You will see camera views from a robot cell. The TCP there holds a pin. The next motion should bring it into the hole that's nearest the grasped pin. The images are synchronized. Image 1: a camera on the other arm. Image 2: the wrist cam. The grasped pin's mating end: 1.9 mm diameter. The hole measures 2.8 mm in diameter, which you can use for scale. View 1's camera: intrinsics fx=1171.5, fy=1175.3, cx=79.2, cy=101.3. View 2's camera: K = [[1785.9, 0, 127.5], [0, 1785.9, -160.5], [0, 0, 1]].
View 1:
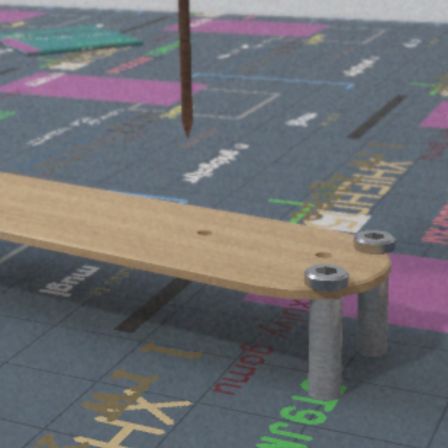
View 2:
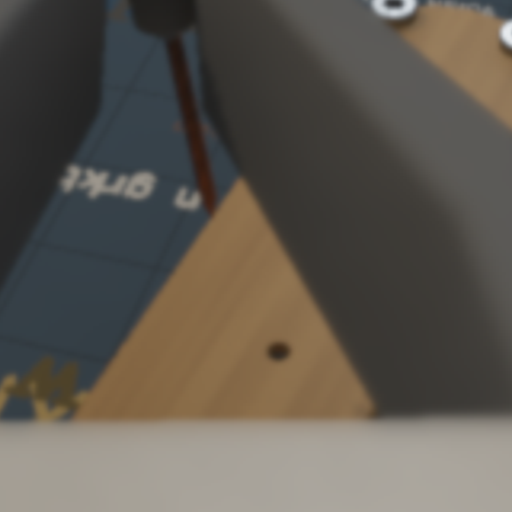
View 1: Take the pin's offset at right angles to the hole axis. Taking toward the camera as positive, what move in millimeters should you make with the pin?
-6.0 mm

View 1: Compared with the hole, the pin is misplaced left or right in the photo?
Left

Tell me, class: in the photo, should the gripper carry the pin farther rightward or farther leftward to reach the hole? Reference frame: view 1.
It should carry it farther rightward.

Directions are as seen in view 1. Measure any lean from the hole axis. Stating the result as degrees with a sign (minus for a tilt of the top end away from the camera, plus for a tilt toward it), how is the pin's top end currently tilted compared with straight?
+6°

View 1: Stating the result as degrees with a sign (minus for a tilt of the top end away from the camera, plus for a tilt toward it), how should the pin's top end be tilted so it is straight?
-6°
